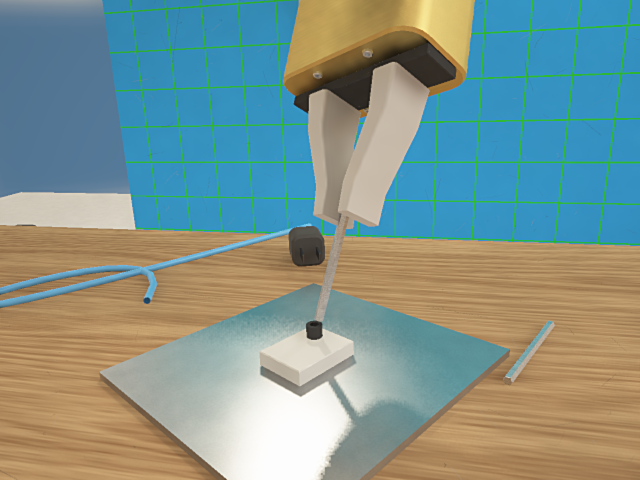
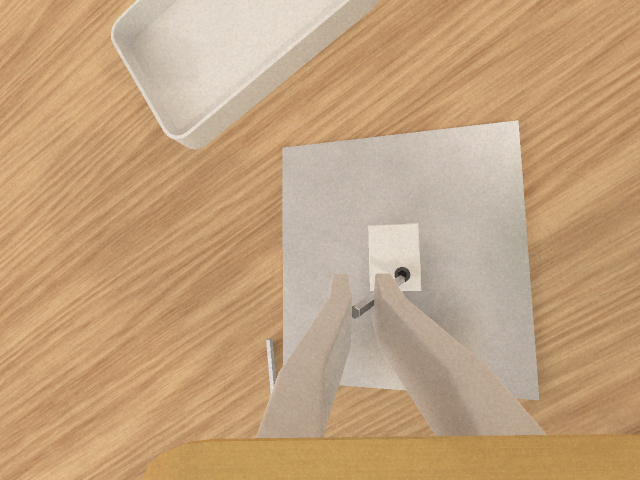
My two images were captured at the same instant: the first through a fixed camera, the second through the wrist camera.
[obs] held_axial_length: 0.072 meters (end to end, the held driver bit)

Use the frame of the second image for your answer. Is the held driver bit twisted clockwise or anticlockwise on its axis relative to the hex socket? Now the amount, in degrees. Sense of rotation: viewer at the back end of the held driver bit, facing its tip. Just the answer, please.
0°
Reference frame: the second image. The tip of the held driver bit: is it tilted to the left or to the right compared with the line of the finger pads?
right
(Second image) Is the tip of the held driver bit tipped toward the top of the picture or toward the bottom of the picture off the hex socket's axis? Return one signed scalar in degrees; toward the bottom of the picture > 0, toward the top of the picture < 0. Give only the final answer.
-8
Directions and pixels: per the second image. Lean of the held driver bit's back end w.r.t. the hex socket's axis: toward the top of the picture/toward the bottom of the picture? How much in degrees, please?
8° down
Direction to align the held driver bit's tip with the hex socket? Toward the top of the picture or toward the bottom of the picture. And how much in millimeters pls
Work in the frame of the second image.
2.6 mm up
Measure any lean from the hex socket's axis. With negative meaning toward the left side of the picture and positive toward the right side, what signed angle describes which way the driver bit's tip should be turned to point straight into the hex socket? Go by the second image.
-12°
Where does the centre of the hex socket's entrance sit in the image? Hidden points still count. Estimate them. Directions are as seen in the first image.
x=314, y=324
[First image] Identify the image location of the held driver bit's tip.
x=318, y=319
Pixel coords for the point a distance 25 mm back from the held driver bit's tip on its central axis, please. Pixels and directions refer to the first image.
x=329, y=277
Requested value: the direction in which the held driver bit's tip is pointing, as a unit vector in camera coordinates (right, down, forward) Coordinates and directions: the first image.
[-0.22, 0.92, 0.34]
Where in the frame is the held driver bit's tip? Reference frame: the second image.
x=401, y=279
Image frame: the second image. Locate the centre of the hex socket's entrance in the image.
x=402, y=274
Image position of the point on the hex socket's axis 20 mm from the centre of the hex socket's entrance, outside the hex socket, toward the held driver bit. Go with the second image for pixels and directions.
x=401, y=275
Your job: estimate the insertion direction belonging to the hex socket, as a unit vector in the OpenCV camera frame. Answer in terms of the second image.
[0.25, 0.09, 0.96]
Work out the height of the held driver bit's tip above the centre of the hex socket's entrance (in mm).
1.9
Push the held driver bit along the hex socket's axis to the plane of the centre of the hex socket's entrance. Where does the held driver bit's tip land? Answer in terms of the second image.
x=401, y=279
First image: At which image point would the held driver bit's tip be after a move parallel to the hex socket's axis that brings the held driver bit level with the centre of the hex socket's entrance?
x=318, y=323
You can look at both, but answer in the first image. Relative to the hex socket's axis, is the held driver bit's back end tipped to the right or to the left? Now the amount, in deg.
14° right
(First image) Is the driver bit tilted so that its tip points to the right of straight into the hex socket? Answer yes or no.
no
